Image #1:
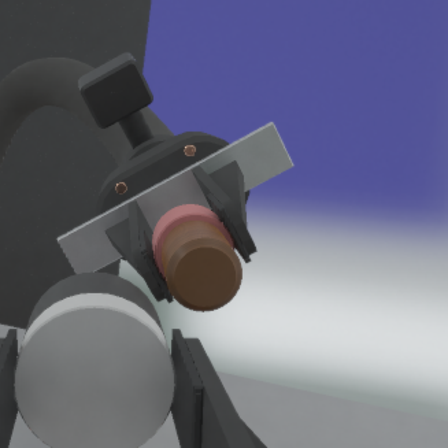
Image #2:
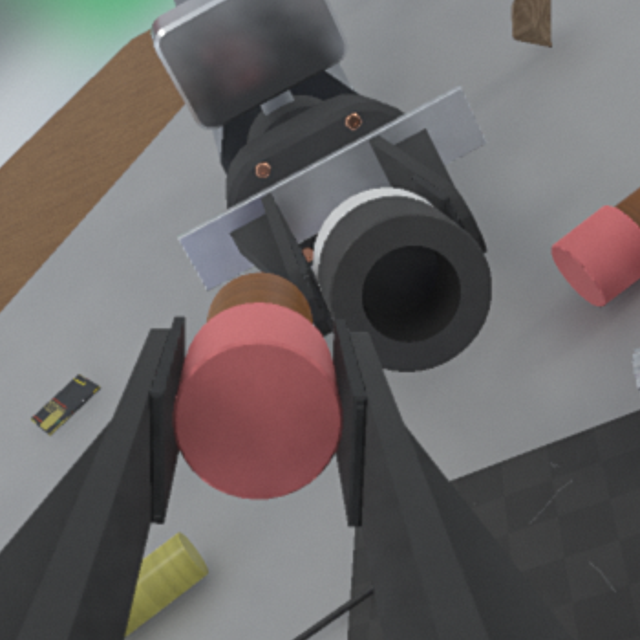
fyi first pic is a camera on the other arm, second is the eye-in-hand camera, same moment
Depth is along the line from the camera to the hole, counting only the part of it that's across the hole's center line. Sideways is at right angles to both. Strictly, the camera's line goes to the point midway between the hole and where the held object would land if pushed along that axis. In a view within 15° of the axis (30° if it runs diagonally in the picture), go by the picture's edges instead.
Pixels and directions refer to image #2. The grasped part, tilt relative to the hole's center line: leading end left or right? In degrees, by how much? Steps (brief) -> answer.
Leading end at [259, 321]
50 mm back along its center line: [258, 419]
If it were straight, that would be at [275, 419]
The difference has a component of 15.9 px left
At about 7.17 px/mm, that's 15.9 / 7.17 = 2.2 mm
Its tail end leans asin(2.2 / 50) = 3° that way, so its leading end points right
=> 3 deg right
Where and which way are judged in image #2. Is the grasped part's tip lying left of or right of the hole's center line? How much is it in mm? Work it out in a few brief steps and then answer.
Leading end at [259, 321], hole at [411, 294]
Gap along the axis ≈ 11.1 mm
Pushed straight in, it lands at [257, 305]
Its miss has a component of 144.8 px left
Scale that way ≈ 5.05 px/mm
Offset = 144.8 / 5.05 = 28.7 mm
=> 28.7 mm left
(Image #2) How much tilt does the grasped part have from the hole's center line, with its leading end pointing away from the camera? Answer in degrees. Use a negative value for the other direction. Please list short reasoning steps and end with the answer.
Leading end at [259, 321]
50 mm back along its center line: [258, 419]
If it were straight, that would be at [275, 419]
The difference has a component of 7.4 px toward the camera
At about 6.8 px/mm, that's 7.4 / 6.8 = 1.1 mm
Its tail end leans asin(1.1 / 50) = 1° that way, so its leading end points away from the camera
=> 1
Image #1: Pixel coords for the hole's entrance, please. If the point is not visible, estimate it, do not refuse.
[94, 337]
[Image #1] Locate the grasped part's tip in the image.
[205, 277]
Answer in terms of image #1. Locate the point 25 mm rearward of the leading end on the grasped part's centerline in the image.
[196, 257]
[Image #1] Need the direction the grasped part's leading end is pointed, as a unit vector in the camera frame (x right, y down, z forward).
[-0.04, 0.27, -0.96]
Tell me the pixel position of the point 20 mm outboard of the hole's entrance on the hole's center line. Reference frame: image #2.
[432, 322]
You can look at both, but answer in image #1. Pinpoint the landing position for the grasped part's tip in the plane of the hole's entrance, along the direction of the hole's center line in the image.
[211, 286]
